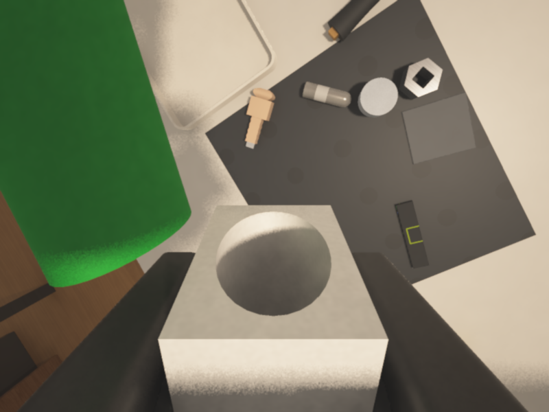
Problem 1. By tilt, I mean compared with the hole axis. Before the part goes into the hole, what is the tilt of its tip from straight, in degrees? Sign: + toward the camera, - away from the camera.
+9°
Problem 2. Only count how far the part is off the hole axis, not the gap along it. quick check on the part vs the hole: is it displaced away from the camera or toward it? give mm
away from the camera, 5 mm
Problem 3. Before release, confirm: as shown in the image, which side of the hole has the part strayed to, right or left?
Left
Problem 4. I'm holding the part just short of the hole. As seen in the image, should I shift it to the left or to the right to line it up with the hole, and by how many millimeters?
To the right, 17 mm
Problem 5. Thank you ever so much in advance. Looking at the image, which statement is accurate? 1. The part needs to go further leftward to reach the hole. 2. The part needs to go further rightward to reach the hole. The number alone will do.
2
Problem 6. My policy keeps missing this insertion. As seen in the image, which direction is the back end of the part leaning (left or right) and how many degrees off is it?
Left, 10 degrees
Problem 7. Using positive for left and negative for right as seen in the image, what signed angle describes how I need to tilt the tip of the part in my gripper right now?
10°
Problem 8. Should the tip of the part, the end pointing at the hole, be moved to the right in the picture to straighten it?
No
